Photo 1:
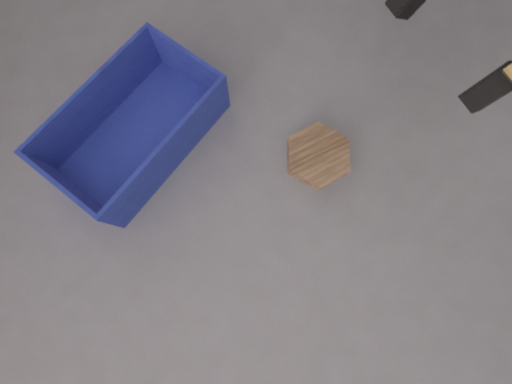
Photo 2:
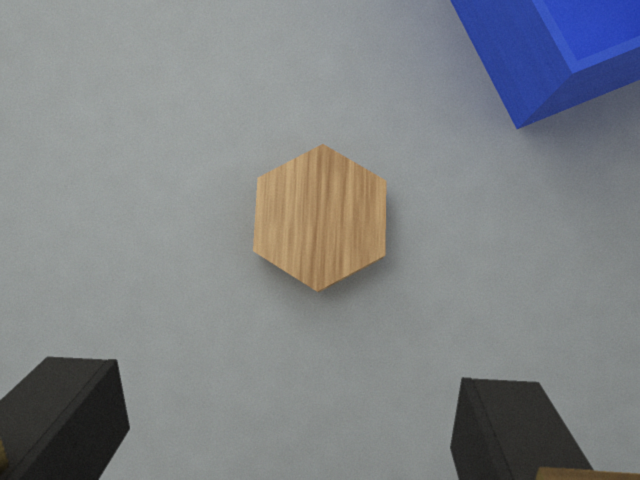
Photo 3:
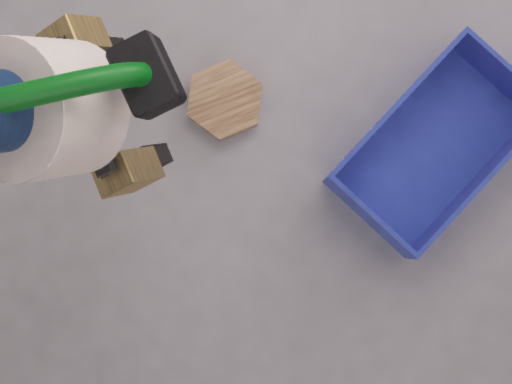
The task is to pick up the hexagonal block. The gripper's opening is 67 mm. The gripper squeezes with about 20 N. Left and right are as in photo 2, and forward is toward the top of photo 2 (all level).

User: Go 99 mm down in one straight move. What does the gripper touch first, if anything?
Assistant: Nothing
